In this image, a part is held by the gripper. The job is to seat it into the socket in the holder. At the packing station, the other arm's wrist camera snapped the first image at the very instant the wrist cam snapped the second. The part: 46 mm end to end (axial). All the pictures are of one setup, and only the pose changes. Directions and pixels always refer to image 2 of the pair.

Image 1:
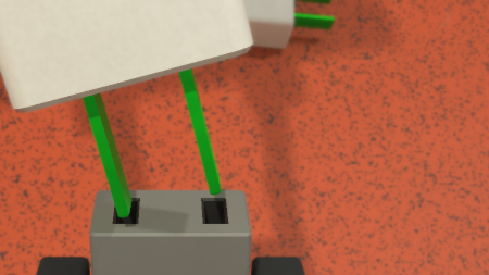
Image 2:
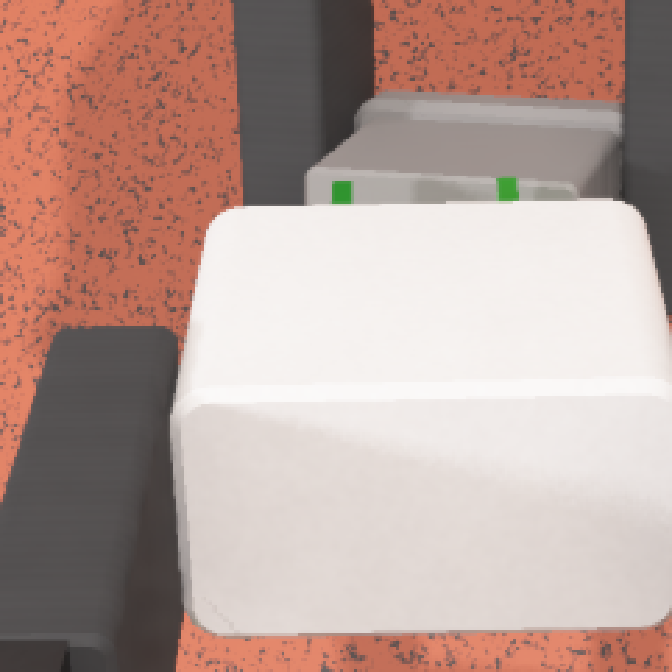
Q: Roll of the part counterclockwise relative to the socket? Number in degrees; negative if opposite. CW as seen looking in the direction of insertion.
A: 0
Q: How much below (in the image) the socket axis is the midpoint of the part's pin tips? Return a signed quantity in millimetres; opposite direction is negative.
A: -5.2
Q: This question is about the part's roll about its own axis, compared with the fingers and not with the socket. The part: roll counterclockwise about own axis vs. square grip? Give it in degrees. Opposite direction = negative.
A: 0

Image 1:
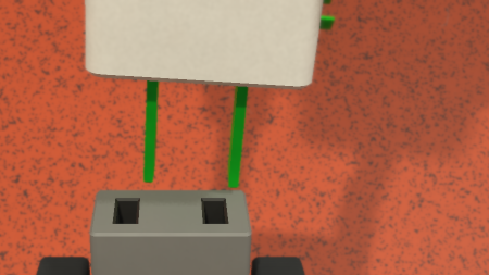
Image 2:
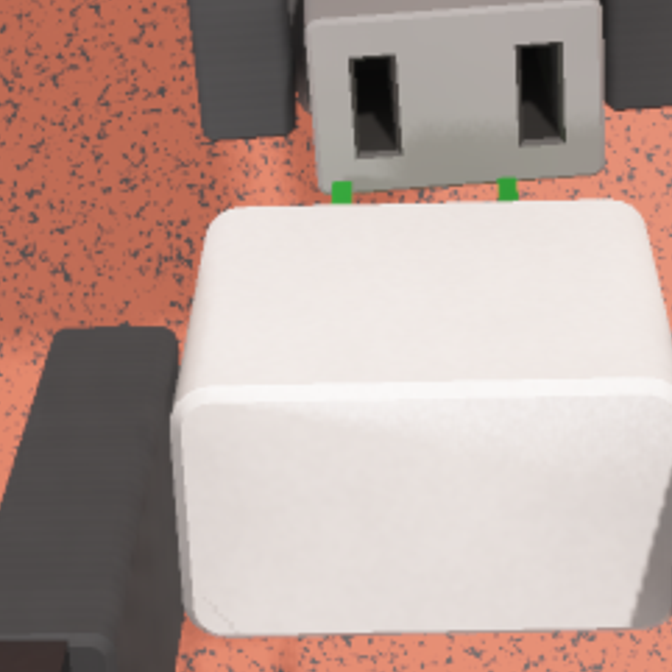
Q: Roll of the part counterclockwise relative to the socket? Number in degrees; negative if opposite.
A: -2
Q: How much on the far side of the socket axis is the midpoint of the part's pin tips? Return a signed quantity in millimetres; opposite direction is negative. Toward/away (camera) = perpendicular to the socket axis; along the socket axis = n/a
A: 8.5
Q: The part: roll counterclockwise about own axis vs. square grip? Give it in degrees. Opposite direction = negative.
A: 0

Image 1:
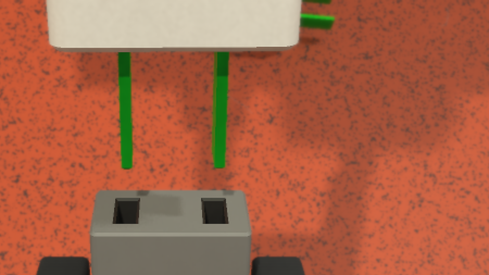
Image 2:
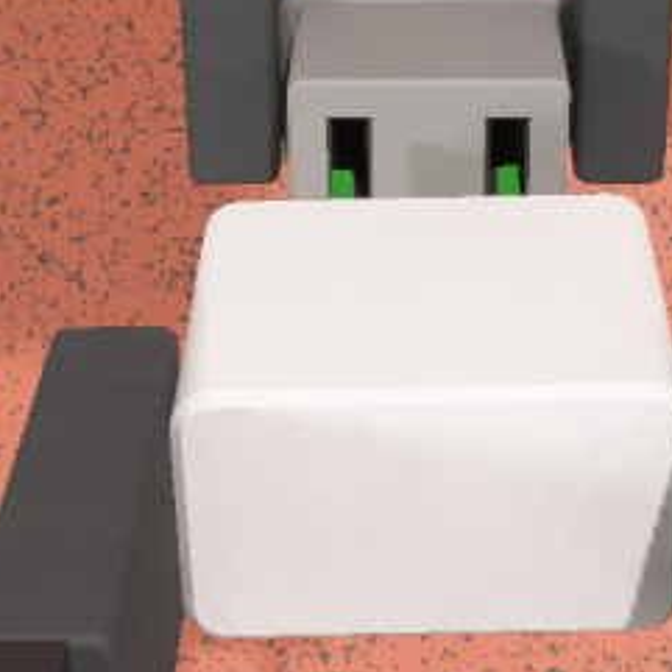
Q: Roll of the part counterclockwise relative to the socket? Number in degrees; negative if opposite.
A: 1
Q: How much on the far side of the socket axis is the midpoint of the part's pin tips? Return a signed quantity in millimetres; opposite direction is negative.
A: -0.2
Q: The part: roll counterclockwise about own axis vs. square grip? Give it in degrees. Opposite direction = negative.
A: 0

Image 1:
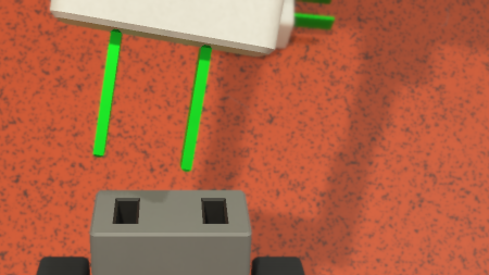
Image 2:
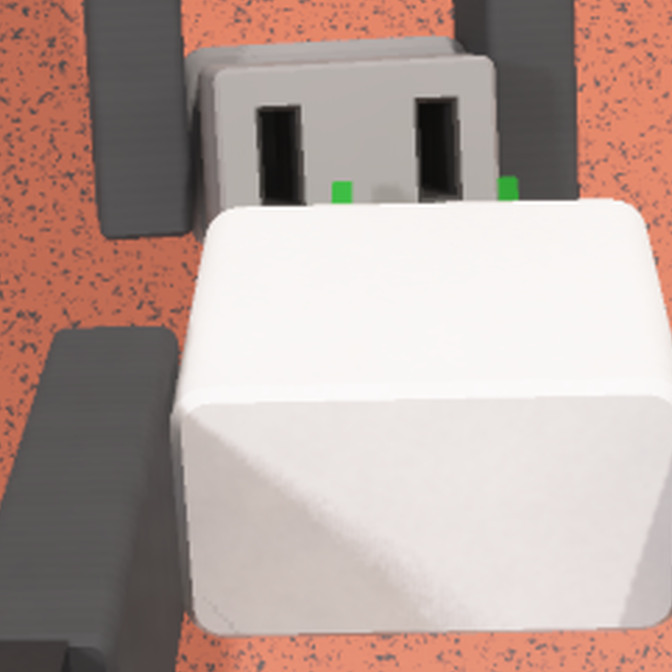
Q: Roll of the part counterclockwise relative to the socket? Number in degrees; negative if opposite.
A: 0
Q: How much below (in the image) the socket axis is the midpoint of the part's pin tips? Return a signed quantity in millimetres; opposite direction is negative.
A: 4.4
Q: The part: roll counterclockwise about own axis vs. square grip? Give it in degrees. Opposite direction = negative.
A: 0

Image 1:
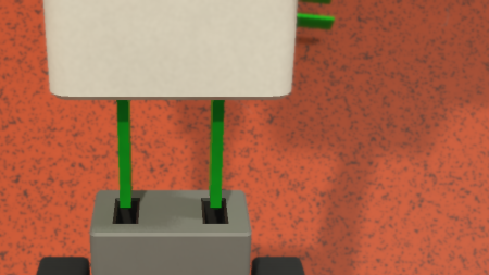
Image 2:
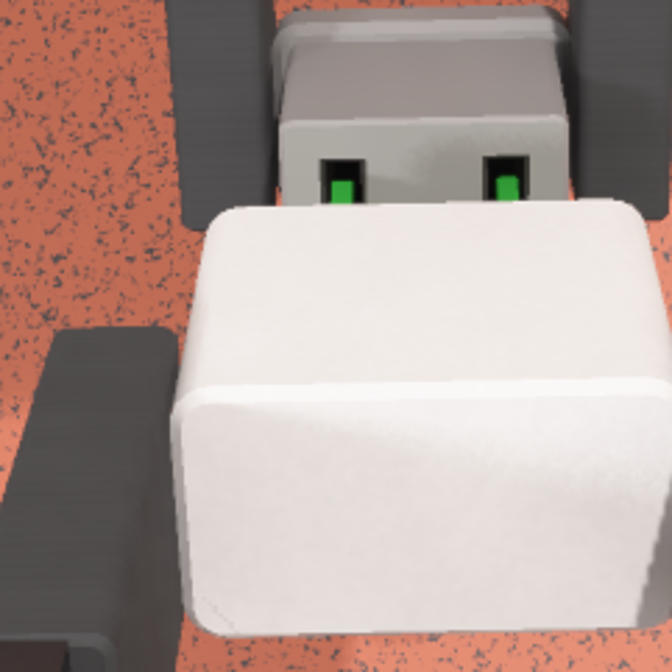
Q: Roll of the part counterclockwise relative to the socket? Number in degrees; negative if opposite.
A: 0
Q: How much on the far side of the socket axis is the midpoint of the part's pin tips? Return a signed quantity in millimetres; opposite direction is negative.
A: 0.0
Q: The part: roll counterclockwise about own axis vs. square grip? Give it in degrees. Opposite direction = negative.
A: 0
